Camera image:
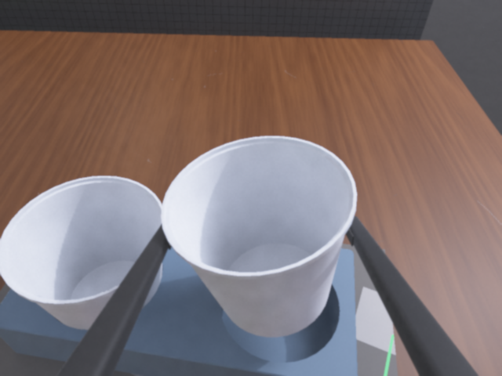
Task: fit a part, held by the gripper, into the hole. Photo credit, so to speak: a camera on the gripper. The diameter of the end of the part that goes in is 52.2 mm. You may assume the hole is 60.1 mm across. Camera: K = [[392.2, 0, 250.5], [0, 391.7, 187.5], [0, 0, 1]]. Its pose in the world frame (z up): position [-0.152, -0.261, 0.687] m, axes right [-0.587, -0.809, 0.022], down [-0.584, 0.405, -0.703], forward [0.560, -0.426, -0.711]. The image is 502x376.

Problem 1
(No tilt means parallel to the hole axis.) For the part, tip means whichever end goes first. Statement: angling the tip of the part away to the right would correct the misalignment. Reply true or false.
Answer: false
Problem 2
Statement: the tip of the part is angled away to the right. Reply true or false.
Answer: true
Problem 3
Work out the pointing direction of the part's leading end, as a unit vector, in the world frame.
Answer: [-0.13, -0.11, -0.98]
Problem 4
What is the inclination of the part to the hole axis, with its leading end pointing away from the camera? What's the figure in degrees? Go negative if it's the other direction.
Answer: -1
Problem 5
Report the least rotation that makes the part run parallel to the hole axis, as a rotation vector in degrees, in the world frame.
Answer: [6, -8, 0]
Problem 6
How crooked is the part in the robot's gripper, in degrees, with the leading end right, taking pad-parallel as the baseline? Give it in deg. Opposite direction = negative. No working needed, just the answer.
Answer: +7
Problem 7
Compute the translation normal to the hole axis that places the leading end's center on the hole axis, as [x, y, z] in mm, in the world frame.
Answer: [-3.3, -2.3, 0.0]
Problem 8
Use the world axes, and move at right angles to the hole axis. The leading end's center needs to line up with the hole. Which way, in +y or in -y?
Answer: -y
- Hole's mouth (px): (279, 301)
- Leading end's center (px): (273, 285)
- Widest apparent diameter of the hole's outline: 120 px
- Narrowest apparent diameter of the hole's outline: 108 px
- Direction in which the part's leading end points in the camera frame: [0.15, 0.73, 0.67]
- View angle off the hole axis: 29 degrees
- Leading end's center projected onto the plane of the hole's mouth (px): (272, 299)
